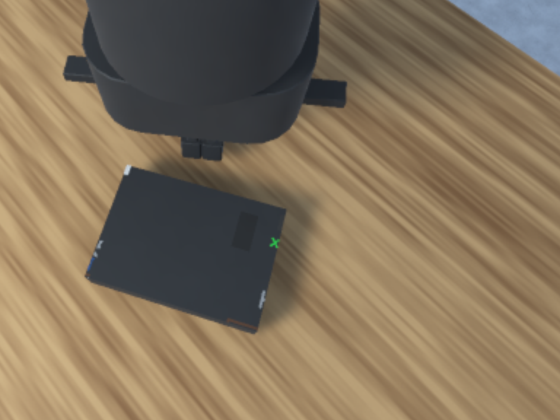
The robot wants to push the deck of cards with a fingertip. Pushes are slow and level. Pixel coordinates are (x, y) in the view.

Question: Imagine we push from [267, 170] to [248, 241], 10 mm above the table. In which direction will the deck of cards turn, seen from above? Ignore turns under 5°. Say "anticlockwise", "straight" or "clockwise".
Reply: clockwise
